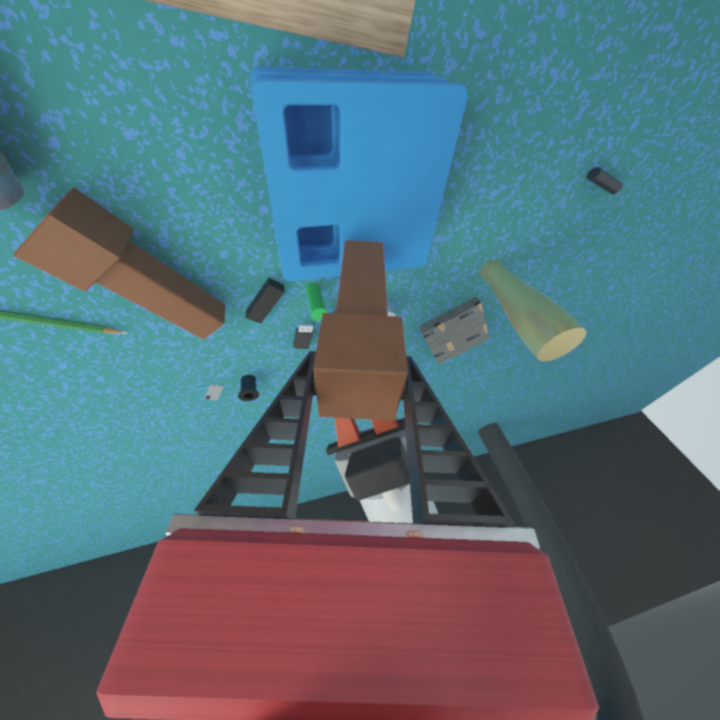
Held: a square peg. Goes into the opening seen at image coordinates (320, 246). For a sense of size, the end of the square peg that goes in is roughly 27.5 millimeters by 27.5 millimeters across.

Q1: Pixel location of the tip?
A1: [363, 258]
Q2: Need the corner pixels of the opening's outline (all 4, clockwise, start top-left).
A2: [297, 228], [341, 225], [340, 263], [301, 267]
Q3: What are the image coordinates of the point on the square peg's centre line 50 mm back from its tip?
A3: [361, 302]
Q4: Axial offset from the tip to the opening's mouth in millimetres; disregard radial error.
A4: 6.7 mm
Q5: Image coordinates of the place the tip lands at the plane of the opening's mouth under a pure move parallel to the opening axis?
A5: [360, 253]
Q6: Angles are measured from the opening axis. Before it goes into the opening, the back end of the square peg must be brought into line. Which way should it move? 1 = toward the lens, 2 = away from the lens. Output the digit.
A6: 2
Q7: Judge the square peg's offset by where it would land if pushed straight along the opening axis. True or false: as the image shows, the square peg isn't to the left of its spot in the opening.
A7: True
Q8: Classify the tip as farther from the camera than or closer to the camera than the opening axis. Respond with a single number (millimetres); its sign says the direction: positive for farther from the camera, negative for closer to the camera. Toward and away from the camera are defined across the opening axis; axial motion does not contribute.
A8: +17.8
